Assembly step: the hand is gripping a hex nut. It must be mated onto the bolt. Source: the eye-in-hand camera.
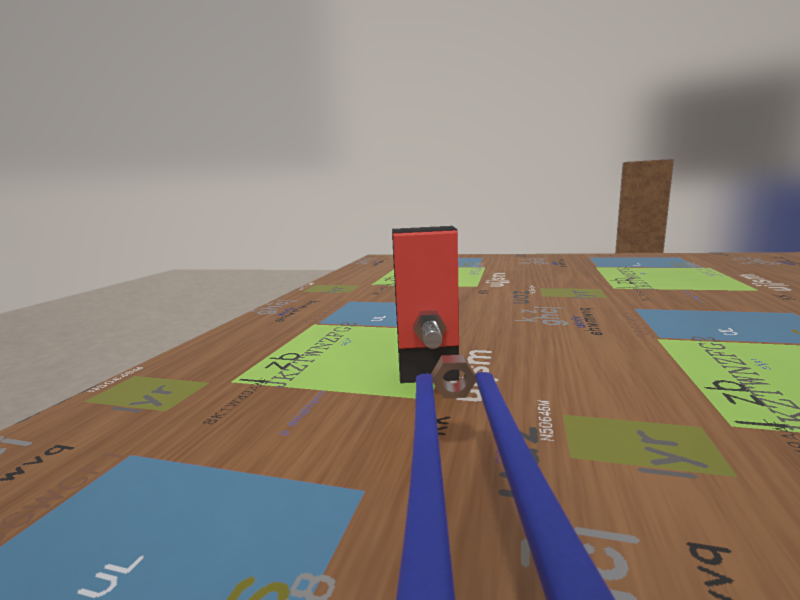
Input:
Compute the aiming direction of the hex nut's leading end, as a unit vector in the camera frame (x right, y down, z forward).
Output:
[0.03, -0.26, 0.97]
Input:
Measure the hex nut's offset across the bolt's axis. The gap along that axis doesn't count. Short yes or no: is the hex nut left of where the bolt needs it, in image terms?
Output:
No
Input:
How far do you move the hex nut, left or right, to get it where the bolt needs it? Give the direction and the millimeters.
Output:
3.9 mm left
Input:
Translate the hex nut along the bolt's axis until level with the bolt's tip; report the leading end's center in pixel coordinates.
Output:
(443, 343)
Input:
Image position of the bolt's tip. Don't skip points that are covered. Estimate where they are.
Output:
(432, 340)
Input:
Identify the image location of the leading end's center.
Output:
(452, 372)
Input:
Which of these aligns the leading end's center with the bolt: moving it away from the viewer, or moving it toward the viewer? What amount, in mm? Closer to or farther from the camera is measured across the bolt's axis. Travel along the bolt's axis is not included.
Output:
2.6 mm toward
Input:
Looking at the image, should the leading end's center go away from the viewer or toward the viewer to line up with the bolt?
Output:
Toward
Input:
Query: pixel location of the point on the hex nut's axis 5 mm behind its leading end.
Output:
(454, 378)
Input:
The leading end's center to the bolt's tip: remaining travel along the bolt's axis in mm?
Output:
27.9 mm
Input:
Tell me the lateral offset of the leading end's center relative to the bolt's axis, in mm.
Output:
4.7
